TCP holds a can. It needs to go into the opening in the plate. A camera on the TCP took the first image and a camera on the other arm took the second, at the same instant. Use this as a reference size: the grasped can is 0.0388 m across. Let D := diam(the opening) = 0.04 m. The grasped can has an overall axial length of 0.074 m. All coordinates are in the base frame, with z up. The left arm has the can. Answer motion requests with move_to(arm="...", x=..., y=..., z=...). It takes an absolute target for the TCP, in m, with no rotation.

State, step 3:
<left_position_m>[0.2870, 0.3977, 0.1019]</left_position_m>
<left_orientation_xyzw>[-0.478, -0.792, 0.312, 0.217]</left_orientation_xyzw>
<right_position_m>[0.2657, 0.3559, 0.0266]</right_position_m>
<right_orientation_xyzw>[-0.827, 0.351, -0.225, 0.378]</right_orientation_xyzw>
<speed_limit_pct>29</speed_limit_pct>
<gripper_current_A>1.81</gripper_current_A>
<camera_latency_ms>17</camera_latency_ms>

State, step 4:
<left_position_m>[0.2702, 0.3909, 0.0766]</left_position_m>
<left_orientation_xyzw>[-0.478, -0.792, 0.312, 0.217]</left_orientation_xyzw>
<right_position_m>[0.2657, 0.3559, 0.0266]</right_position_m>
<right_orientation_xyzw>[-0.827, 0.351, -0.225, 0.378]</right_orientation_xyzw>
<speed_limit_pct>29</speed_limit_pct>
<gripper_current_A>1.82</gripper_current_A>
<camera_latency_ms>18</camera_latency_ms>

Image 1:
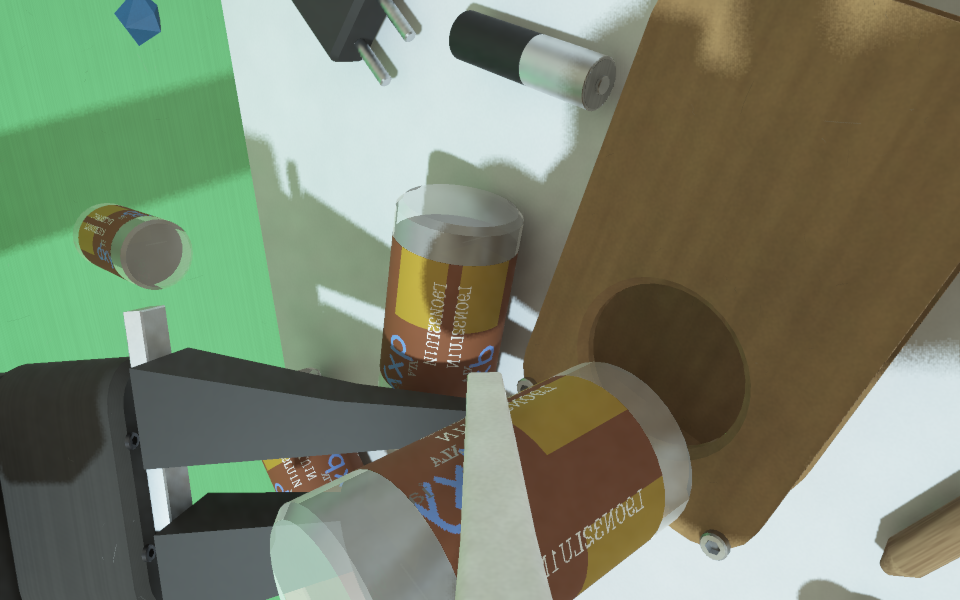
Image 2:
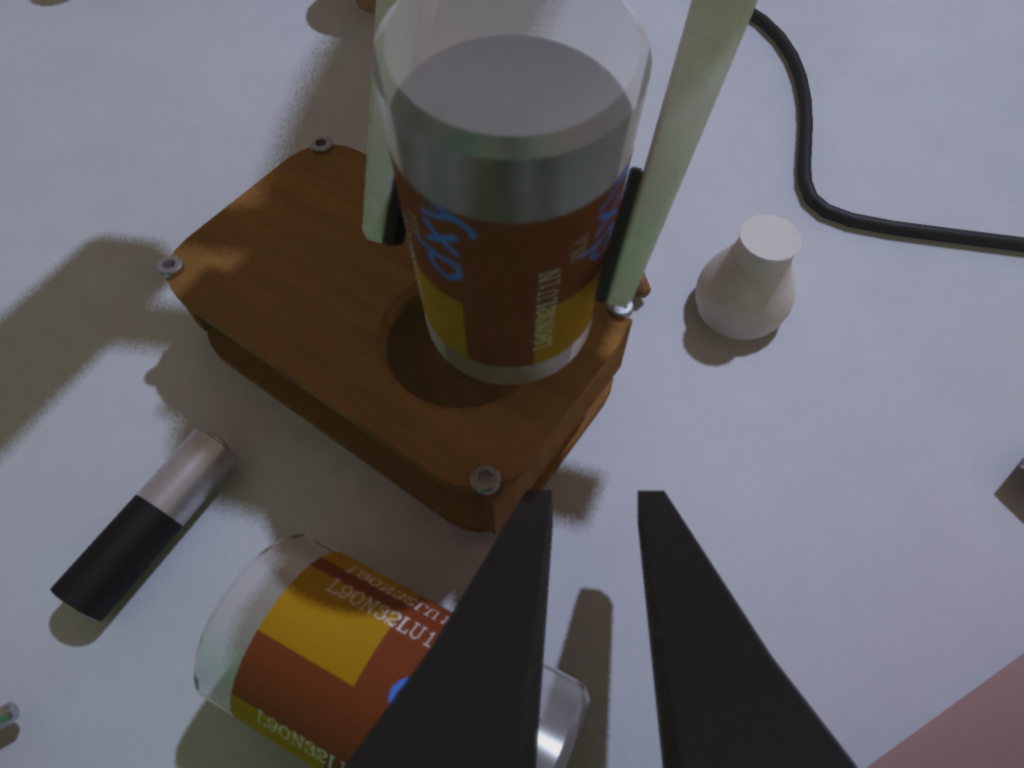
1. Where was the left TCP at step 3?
[0.2870, 0.3977, 0.1019]
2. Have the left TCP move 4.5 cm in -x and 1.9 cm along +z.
move_to(arm="left", x=0.2252, y=0.3909, z=0.0956)
